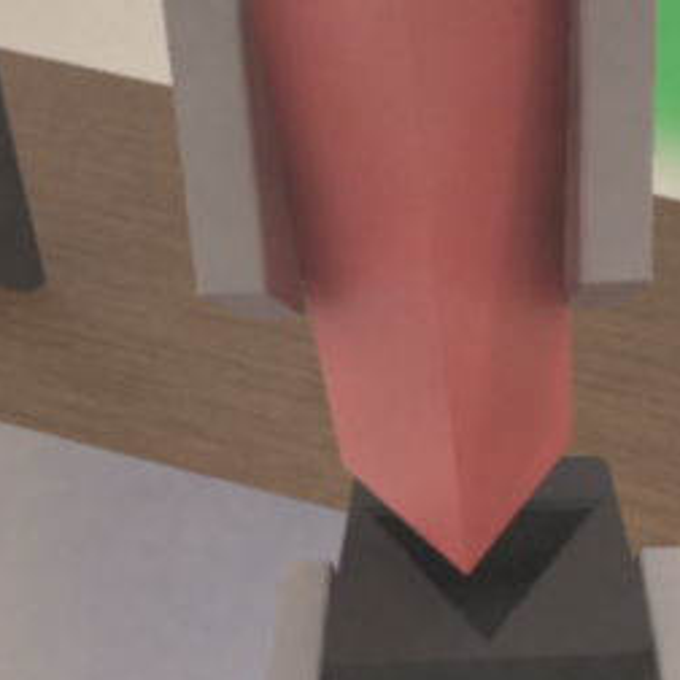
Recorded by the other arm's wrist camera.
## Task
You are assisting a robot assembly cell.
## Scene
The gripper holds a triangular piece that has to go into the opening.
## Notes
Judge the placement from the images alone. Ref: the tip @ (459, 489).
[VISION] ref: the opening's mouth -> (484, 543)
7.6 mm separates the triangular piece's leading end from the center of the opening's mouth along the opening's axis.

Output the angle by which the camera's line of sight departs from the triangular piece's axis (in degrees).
59 degrees

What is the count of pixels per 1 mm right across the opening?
7.3

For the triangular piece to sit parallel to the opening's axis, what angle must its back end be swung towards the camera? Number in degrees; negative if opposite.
1

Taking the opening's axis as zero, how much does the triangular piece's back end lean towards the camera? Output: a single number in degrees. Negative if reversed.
-1

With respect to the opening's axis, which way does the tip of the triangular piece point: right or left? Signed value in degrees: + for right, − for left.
3

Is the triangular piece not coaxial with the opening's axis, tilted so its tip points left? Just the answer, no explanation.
no

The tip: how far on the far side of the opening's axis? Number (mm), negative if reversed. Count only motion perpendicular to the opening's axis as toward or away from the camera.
1.8

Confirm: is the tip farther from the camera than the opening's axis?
yes

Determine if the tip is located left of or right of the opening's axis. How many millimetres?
left, 2.9 mm

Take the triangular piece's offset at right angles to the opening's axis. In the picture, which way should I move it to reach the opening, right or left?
right

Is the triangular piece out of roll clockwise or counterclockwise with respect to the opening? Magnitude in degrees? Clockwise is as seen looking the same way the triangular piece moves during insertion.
counterclockwise, 3 degrees

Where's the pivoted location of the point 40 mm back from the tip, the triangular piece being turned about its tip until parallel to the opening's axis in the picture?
(438, 131)

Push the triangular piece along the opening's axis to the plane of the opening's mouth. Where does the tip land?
(462, 537)

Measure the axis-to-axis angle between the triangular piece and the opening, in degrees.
3 degrees
